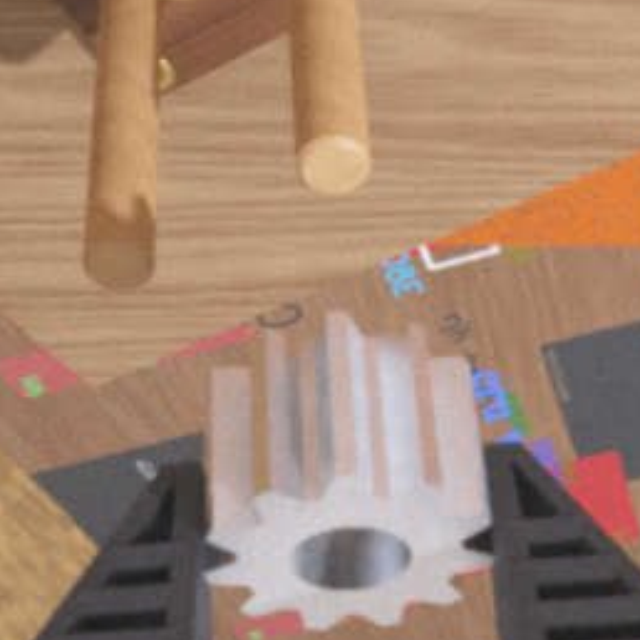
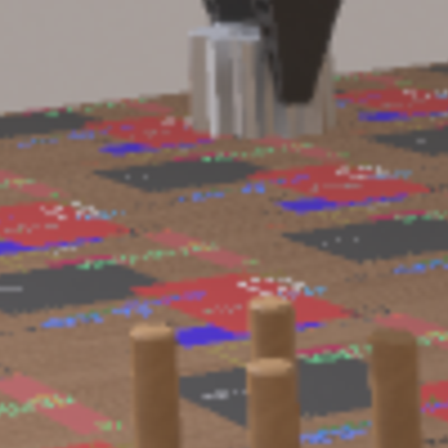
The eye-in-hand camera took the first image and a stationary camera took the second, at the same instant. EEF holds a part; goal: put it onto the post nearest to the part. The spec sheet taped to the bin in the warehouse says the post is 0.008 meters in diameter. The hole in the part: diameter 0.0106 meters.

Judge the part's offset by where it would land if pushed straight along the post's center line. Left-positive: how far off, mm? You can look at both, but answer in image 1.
1 mm
